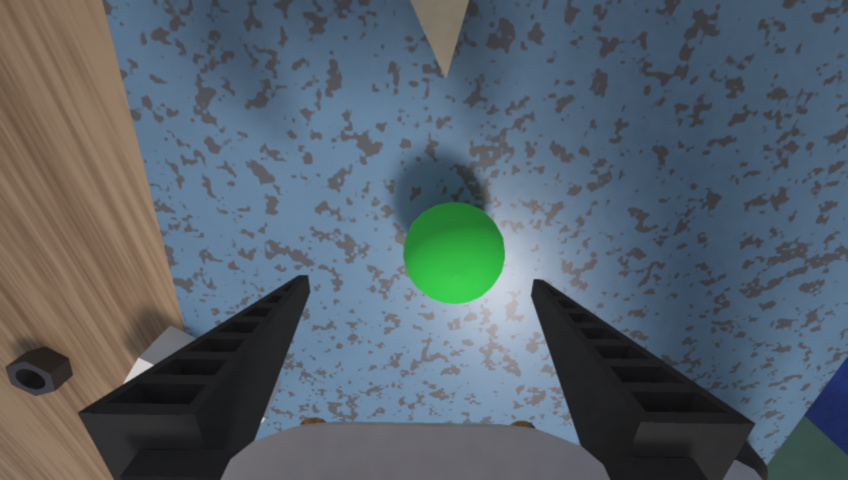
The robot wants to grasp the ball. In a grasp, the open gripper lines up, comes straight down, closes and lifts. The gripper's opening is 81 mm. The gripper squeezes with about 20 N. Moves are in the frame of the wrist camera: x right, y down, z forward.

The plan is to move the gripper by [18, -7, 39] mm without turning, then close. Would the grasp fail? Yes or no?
No
